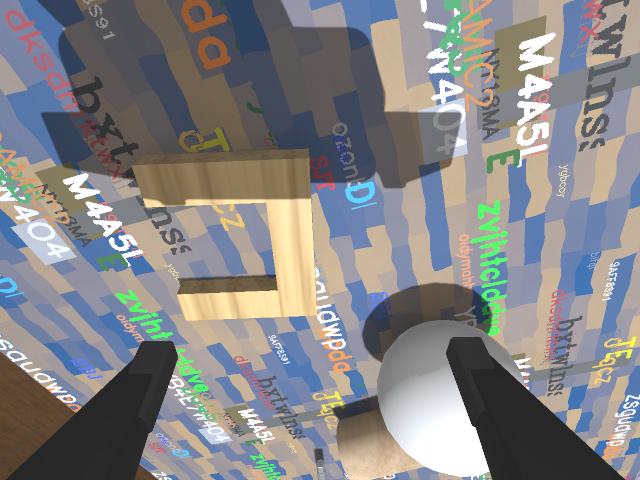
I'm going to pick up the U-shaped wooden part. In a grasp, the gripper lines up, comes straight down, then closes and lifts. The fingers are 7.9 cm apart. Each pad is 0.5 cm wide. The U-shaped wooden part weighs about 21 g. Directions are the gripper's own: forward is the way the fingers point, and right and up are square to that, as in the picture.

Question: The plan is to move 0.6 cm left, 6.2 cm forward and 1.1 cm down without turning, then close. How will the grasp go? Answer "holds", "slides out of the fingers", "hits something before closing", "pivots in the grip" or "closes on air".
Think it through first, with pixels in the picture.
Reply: Open fingertips: (209, 251) and (386, 249)
Their height above the table: 1.3 cm
Way in: clear.
Between the pads: nothing. They close 0.3 cm short of it.
Answer: closes on air
